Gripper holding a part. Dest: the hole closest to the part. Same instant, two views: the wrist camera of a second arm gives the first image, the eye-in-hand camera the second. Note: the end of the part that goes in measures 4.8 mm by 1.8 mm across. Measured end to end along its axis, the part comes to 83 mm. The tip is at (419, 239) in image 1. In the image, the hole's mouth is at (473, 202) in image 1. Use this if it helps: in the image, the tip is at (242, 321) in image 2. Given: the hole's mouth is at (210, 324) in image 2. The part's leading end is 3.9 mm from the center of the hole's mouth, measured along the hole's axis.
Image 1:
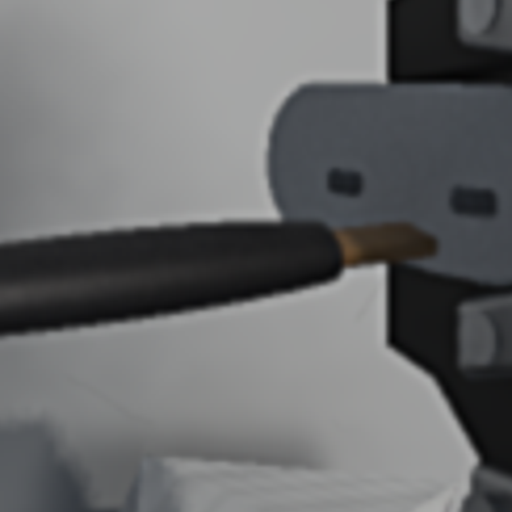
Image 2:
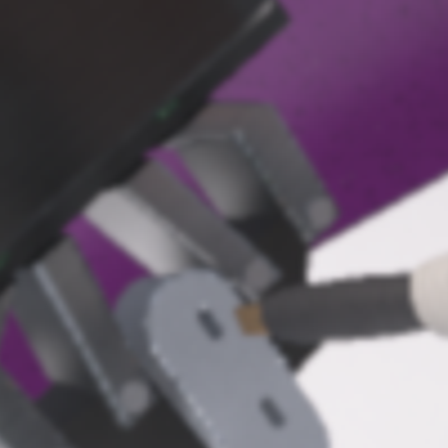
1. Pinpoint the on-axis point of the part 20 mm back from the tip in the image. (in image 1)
(208, 264)
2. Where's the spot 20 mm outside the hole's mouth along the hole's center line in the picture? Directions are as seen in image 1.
(267, 207)
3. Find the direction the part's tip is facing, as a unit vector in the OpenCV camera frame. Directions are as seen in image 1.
[0.91, -0.07, 0.41]
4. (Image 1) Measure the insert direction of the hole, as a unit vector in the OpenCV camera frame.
[0.91, -0.01, 0.42]
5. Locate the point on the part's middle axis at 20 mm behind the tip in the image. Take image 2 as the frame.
(312, 313)
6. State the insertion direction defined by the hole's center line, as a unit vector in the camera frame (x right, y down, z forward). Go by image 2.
[-0.37, 0.02, 0.93]
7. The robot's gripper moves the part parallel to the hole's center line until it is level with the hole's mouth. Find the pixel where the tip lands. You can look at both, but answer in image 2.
(231, 321)
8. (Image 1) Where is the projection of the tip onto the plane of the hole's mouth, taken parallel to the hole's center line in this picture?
(455, 237)
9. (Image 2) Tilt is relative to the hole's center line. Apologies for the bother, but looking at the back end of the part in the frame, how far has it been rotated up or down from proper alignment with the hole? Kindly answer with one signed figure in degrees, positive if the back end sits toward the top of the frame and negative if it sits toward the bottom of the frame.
+2°
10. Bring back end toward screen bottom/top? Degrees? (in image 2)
Toward screen bottom, 2°
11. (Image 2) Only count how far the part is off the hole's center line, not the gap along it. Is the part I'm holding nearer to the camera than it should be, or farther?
It's farther than it should be.
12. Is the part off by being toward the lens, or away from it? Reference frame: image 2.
Away from the lens, 3.6 mm.
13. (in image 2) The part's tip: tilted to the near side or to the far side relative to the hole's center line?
Near side
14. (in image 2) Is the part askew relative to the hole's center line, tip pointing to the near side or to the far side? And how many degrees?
3° to the near side
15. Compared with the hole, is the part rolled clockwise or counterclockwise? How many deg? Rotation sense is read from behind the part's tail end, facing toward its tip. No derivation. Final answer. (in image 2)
12° clockwise
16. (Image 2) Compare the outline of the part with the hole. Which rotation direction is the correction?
Counterclockwise
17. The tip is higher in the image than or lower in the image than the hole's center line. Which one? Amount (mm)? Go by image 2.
0.3 mm higher
